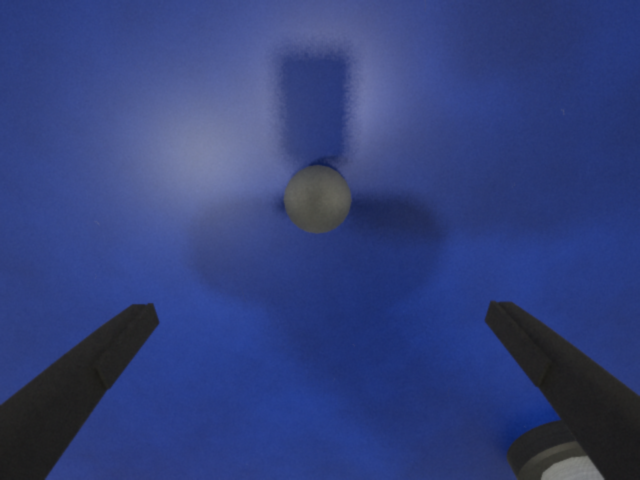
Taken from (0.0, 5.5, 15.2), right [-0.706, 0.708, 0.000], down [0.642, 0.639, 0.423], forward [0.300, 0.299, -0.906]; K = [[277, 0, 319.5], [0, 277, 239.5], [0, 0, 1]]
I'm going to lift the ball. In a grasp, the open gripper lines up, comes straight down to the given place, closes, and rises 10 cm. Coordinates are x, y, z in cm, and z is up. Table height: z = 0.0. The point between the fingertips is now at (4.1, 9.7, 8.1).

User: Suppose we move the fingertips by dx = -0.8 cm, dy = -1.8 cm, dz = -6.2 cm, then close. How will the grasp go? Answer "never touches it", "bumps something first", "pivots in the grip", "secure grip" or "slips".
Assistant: secure grip

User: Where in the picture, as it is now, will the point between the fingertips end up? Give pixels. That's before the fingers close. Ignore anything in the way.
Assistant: (306, 200)

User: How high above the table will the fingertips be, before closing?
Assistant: 1.8 cm

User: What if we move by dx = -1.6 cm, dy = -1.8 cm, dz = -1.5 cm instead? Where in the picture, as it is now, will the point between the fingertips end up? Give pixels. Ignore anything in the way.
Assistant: (316, 225)

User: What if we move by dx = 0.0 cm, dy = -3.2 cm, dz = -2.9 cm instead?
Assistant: (261, 214)
